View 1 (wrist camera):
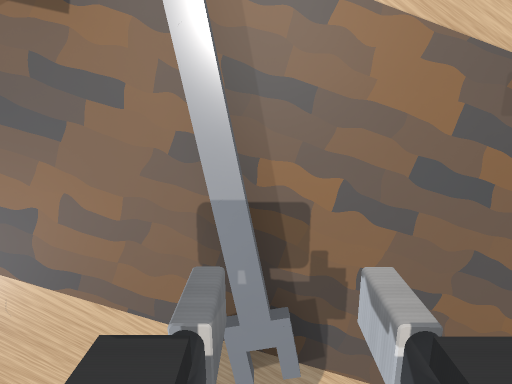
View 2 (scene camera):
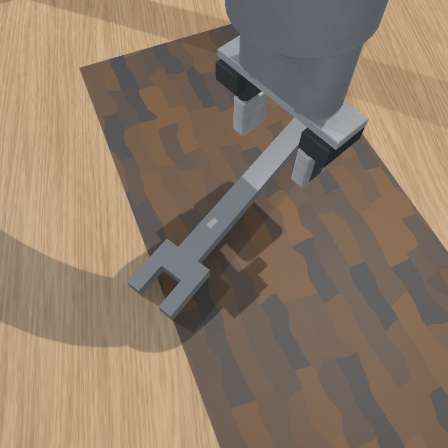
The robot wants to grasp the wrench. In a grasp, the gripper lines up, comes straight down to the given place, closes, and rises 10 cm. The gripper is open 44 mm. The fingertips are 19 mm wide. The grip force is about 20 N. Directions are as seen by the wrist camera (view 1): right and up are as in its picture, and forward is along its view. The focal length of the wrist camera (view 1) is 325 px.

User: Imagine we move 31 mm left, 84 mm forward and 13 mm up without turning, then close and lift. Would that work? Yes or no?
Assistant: No

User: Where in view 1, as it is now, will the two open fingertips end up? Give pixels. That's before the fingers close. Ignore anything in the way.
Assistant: (187, 227) and (261, 227)

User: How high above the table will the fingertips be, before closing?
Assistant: 14 mm

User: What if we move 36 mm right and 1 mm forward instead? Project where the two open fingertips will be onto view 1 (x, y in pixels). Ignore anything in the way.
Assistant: (332, 294) and (465, 294)

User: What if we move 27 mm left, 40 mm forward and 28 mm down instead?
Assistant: (175, 329) and (272, 330)

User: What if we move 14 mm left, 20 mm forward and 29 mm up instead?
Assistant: (194, 205) and (306, 205)
